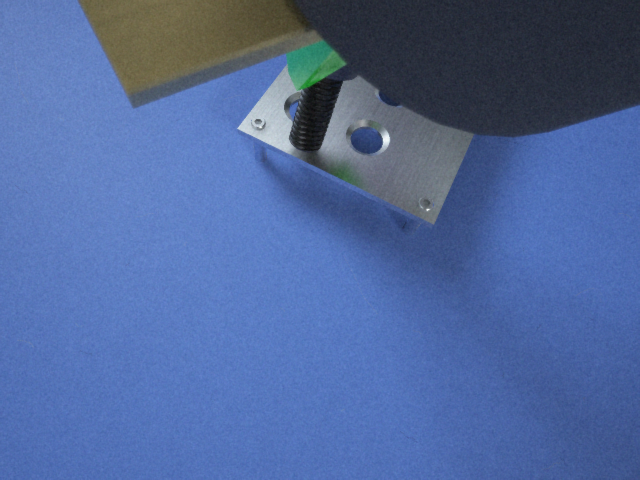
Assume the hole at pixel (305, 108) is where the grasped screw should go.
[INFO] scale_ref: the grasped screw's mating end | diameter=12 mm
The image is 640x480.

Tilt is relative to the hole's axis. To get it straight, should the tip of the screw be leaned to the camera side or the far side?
Lean it 18° to the far side.
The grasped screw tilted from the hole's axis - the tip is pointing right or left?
Left
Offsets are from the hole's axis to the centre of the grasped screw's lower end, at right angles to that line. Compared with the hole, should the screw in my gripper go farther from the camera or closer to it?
It should go farther from the camera.
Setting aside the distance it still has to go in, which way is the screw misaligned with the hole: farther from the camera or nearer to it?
Nearer
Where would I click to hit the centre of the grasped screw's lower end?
(305, 142)
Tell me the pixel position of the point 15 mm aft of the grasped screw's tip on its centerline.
(316, 105)
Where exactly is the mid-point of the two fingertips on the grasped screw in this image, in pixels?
(331, 67)
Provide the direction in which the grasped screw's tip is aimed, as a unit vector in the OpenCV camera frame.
[-0.27, 0.64, 0.72]
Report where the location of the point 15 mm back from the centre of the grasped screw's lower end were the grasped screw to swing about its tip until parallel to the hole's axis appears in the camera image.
(307, 113)
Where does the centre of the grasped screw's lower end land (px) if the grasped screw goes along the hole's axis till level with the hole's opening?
(304, 149)
